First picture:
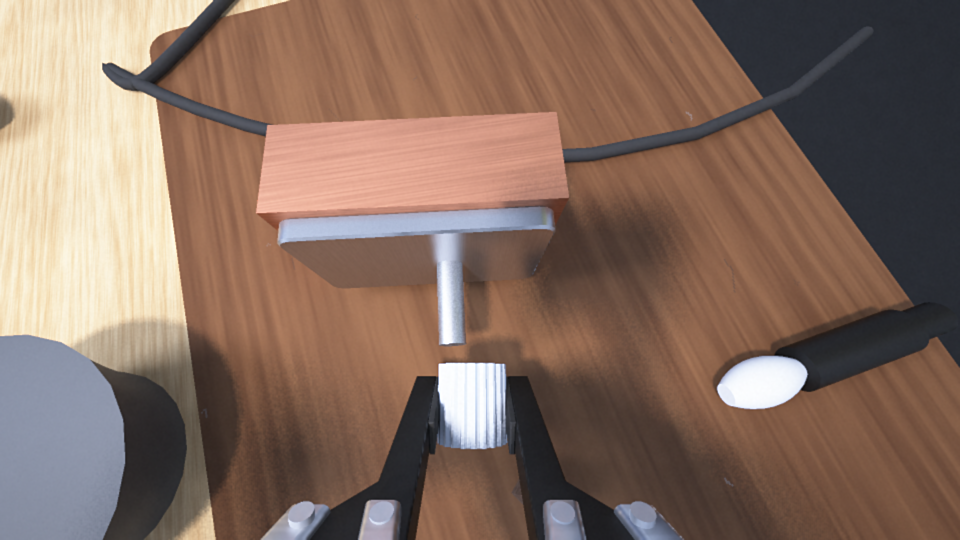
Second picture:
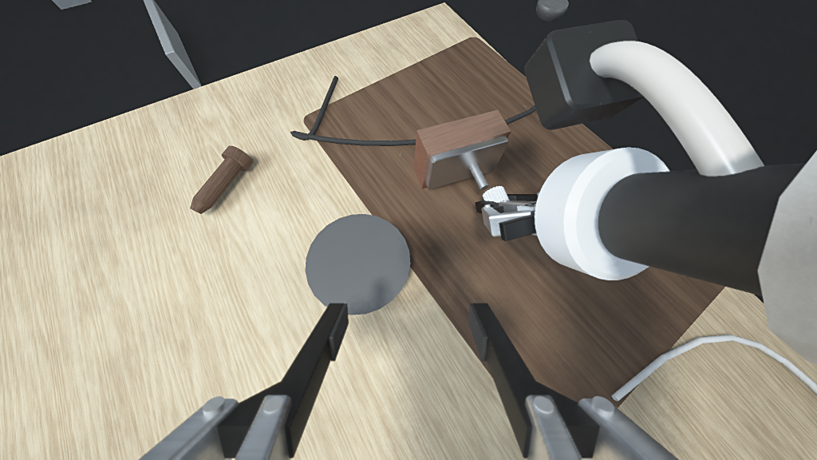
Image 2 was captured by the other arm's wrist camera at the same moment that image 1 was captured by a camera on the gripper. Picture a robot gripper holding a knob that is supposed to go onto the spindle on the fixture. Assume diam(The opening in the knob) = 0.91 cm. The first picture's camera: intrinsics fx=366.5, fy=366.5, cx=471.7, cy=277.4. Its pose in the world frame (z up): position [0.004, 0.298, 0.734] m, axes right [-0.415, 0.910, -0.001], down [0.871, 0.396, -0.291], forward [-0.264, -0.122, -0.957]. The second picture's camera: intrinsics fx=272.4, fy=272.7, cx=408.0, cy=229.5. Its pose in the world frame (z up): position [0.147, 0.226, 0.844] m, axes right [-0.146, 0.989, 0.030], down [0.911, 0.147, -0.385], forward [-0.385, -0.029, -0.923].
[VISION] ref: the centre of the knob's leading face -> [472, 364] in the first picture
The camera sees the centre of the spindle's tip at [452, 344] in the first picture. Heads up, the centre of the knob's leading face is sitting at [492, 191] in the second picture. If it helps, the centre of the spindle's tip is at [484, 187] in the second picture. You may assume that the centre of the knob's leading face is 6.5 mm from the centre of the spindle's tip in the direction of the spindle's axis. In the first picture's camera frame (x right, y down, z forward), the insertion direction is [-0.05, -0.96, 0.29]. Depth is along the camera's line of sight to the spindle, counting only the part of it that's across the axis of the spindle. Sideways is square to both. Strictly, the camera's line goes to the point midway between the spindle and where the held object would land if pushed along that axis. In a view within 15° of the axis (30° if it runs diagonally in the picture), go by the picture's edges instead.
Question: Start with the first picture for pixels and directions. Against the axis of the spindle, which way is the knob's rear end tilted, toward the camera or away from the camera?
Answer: Away

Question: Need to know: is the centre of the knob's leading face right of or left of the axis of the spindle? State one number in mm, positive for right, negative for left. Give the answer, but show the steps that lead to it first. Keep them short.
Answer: Leading end at [472, 364], spindle at [452, 344]
Gap along the axis ≈ 6.5 mm
Pushed straight on, it lands at [471, 343]
Its miss has a component of 18.6 px right
Scale that way ≈ 3.08 px/mm
Offset = 18.6 / 3.08 = 6.0 mm
So: 6.0

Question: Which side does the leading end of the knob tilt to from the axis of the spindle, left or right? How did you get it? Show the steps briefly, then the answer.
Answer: Leading end at [472, 364]
20 mm back along its center line: [472, 431]
If it were straight, that would be at [475, 431]
The difference has a component of 3.5 px left
At about 3.28 px/mm, that's 3.5 / 3.28 = 1.1 mm
Its rear end leans asin(1.1 / 20) = 3° that way, so its leading end points right
So: Right

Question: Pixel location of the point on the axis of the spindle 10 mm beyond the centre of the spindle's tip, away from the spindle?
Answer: [453, 376]

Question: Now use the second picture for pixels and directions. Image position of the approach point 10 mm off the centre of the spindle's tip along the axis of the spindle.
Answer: [489, 196]

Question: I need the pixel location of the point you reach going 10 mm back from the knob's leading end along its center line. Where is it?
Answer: [496, 200]

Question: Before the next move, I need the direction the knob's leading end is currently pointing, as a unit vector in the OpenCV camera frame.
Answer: [-0.28, -0.90, 0.33]

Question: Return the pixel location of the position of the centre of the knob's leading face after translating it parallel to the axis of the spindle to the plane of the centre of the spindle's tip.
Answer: [490, 186]
